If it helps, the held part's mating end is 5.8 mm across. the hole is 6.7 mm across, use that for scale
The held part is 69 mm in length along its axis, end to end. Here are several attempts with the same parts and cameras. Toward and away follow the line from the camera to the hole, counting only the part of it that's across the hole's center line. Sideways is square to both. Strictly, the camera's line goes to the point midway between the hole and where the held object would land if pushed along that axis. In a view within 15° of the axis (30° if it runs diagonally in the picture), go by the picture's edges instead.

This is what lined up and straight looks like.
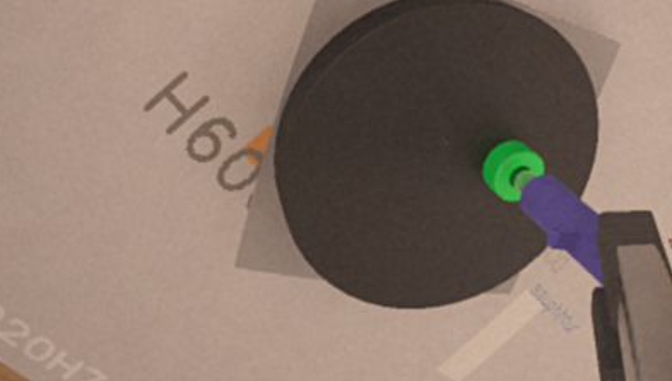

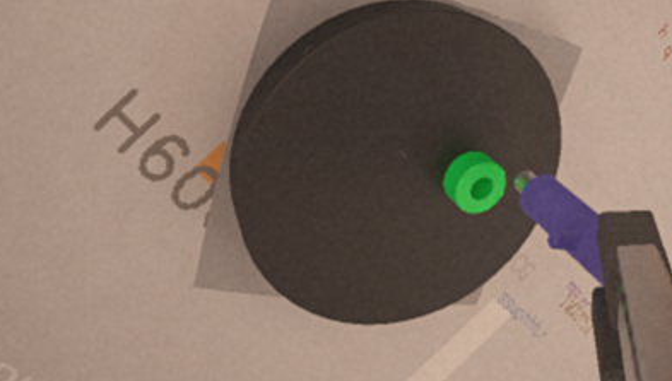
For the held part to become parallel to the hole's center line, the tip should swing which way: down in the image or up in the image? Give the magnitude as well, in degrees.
down, 3°

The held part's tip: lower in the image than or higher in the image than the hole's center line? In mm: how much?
higher, 8.5 mm

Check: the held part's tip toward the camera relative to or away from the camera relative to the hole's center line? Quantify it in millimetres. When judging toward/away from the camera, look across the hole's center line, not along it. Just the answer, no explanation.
away, 6.4 mm

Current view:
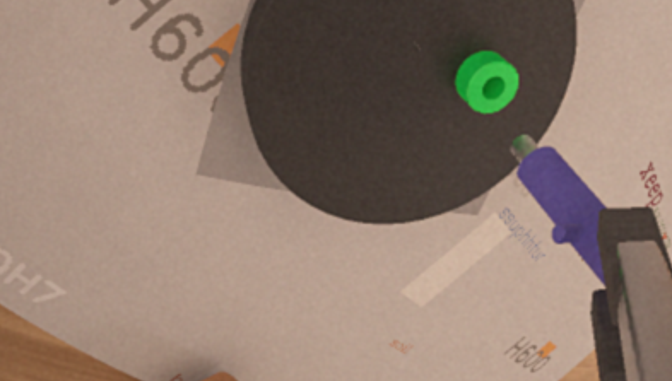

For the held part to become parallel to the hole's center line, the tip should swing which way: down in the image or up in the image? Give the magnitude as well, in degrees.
down, 5°

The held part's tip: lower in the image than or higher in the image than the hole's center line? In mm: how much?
lower, 5.2 mm

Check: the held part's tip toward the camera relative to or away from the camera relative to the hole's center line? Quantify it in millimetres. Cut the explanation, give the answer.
away, 8.1 mm

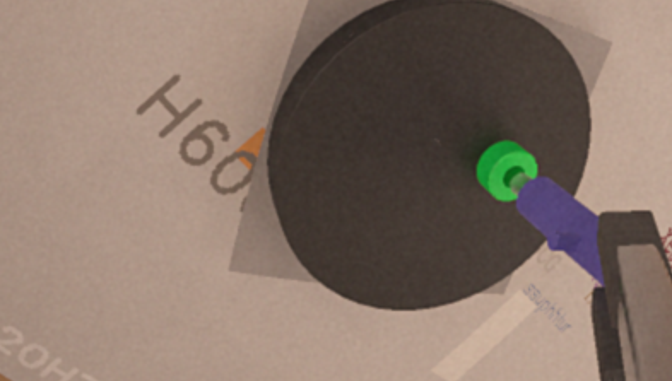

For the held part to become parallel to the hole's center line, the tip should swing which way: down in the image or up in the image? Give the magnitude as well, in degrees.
up, 1°

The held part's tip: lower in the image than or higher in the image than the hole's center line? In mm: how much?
lower, 0.2 mm

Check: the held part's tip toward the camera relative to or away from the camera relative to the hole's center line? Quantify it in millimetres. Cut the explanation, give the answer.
away, 0.3 mm

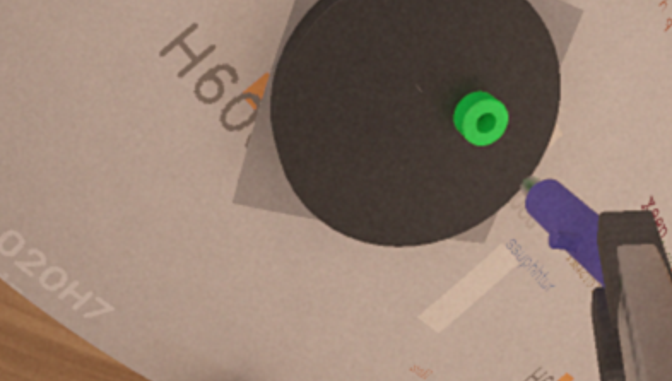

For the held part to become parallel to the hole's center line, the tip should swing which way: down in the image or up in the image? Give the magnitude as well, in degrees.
0°

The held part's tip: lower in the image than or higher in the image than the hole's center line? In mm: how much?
lower, 4.5 mm

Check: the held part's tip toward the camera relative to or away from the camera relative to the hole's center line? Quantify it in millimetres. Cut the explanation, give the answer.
away, 4.7 mm

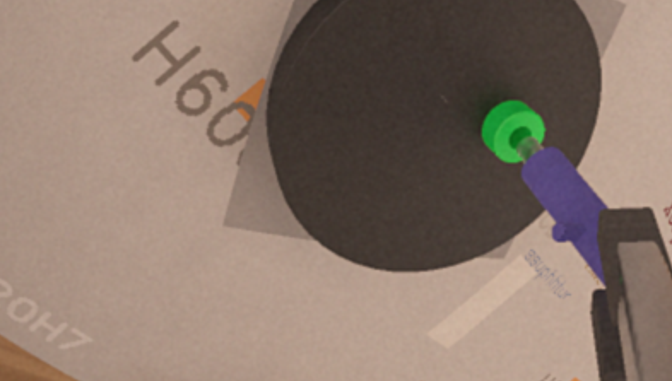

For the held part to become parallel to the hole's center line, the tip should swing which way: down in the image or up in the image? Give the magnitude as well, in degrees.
down, 7°

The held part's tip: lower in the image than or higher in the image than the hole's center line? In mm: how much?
lower, 0.3 mm

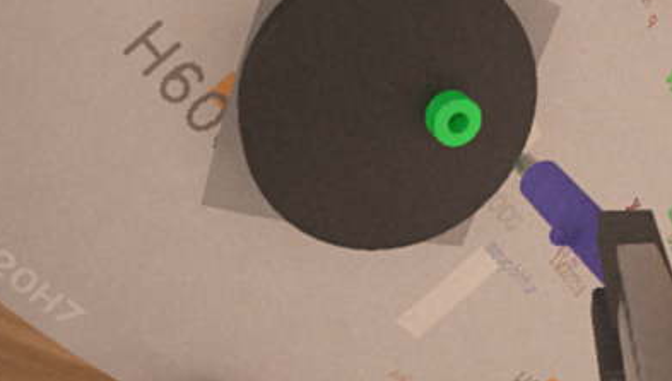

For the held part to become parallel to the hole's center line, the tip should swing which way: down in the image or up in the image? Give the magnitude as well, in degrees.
down, 4°

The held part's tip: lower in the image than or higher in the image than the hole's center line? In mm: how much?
higher, 3.9 mm

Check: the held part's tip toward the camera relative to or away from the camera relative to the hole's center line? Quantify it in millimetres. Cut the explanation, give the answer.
away, 5.0 mm

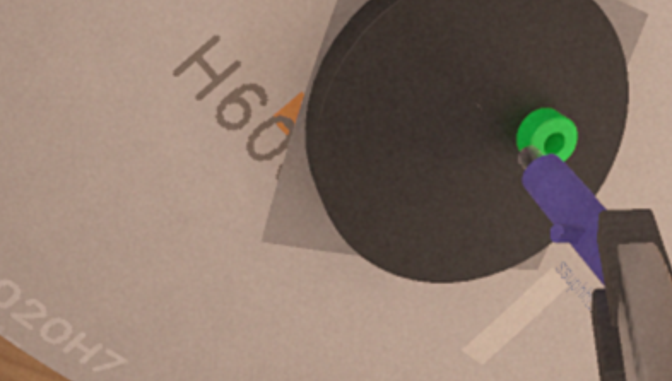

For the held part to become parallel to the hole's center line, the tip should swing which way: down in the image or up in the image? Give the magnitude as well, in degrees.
down, 8°

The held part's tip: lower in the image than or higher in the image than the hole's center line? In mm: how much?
lower, 6.4 mm

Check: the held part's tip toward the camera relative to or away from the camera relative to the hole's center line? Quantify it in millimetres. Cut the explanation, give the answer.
toward, 5.5 mm
